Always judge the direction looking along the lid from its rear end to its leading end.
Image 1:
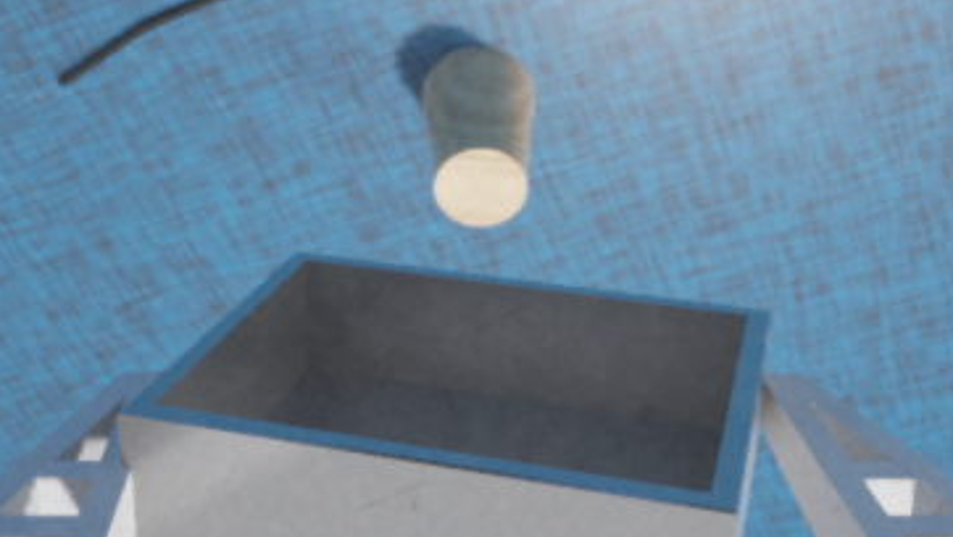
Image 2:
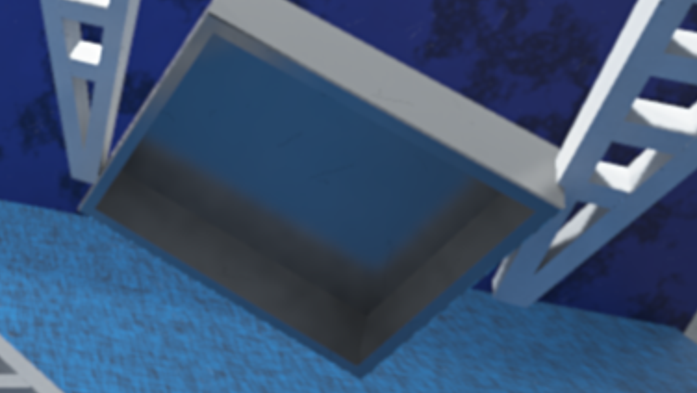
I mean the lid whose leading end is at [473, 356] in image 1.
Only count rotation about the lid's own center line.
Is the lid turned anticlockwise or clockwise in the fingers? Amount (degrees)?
anticlockwise, 18°
